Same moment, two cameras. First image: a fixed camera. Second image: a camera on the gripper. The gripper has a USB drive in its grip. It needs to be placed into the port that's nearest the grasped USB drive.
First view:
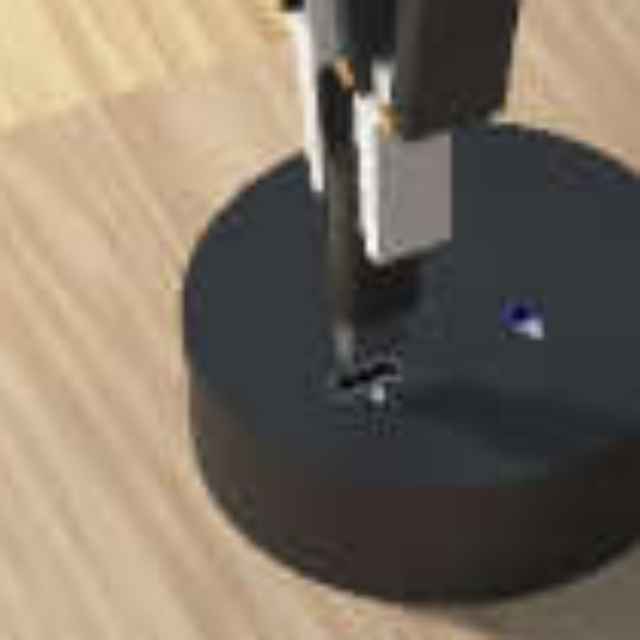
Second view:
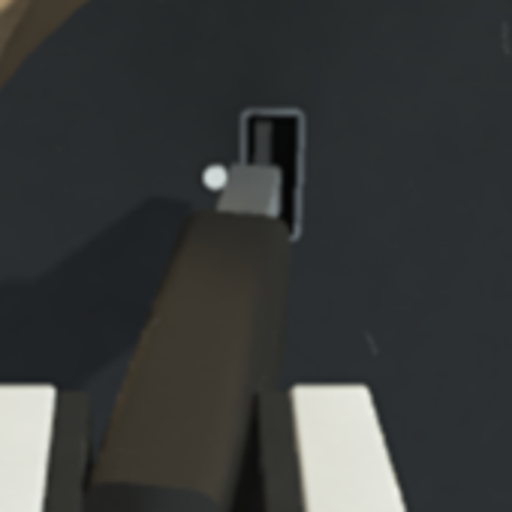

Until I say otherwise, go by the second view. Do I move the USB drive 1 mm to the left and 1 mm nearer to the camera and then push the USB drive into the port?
Not yet. That move goes the wrong way. Swing the USB drive's tail end 6° to the right, pivoting on its tip. Move the USB drive 1 mm to the right and 1 mm nearer to the camera. Then guide it straight in.

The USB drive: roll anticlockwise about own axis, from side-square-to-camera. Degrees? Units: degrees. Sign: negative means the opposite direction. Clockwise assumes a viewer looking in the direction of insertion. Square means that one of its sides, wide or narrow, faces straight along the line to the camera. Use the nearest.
12

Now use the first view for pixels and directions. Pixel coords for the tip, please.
x=373, y=348

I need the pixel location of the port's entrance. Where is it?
x=365, y=378

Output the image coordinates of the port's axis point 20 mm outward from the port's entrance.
x=361, y=296

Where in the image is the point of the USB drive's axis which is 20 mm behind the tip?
x=374, y=273

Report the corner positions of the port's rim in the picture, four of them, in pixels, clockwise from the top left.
x=328, y=381, x=389, y=357, x=402, y=374, x=340, y=399

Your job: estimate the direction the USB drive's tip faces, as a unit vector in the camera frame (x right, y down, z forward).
[-0.05, 0.73, 0.68]

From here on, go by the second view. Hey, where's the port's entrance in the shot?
x=271, y=176

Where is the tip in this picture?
x=252, y=226

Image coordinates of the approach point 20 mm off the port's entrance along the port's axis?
x=267, y=281

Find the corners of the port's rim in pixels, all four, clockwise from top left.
x=245, y=113, x=300, y=113, x=295, y=237, x=243, y=236

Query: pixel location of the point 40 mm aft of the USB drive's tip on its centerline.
x=178, y=488

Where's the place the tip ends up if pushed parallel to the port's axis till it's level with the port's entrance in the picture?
x=254, y=187

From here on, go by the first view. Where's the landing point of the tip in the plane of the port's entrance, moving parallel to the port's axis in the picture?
x=374, y=381
